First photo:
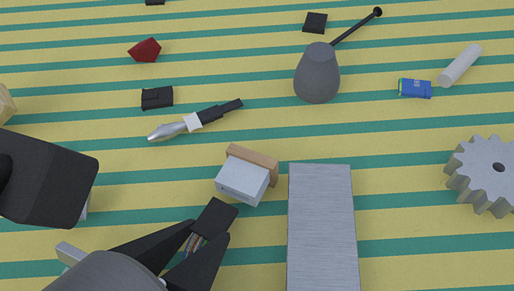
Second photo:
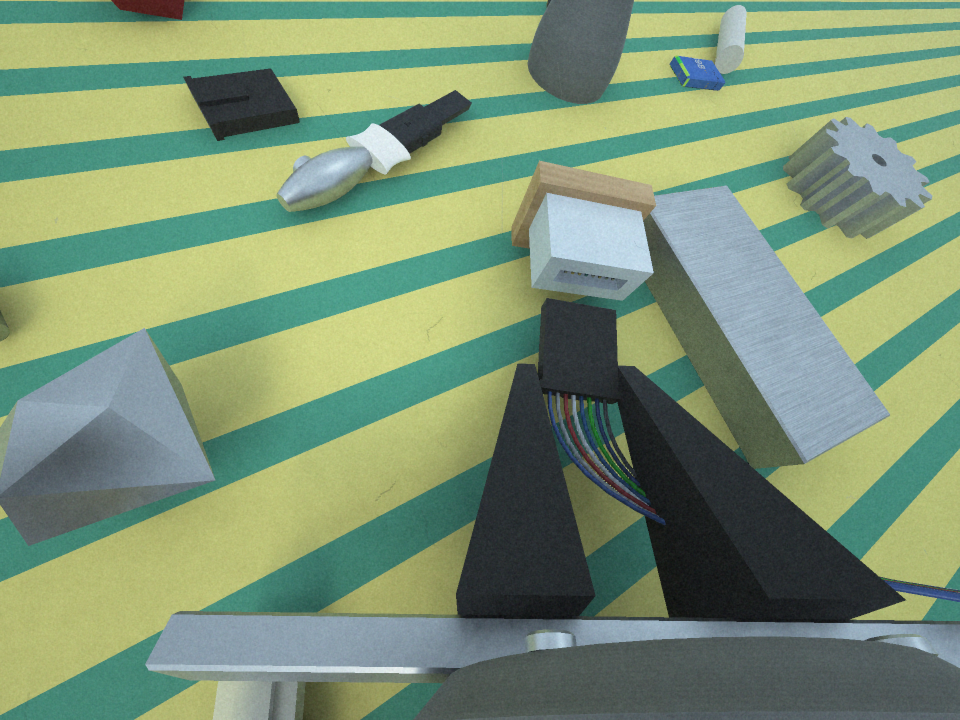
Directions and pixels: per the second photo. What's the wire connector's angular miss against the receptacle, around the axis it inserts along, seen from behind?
4.2 degrees counterclockwise

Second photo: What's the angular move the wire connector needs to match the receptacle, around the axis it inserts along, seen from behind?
4.2 degrees clockwise

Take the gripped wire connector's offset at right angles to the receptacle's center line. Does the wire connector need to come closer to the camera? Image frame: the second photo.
Yes.

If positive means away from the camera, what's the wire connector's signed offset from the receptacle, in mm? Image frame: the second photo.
+1 mm

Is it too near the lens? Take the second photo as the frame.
No

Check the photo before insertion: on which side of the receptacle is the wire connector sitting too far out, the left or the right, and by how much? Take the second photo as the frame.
The left, 4 mm

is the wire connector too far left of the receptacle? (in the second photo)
yes

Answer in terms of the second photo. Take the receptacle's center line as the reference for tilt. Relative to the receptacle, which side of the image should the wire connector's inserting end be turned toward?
Left

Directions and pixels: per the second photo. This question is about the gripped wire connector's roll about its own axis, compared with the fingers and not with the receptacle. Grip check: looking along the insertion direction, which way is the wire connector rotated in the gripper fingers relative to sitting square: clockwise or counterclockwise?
Clockwise

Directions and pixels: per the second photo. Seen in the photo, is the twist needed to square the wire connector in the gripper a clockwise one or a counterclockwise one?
It's a counterclockwise twist.
